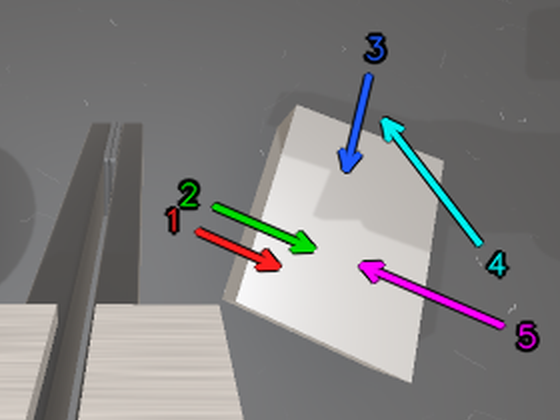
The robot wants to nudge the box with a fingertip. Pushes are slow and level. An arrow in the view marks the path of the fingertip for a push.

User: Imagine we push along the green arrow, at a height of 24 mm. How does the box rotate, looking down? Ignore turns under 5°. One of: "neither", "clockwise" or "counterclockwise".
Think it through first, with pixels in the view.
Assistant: The push goes from (215, 206) to (311, 248).
In the view, it goes mostly right.
The center of mass is at (331, 230). Projected to the push's height, it's at (337, 229).
The push's line passes below the center of mass.
Pushing right, below the center of mass, turns it counterclockwise.
Answer: counterclockwise
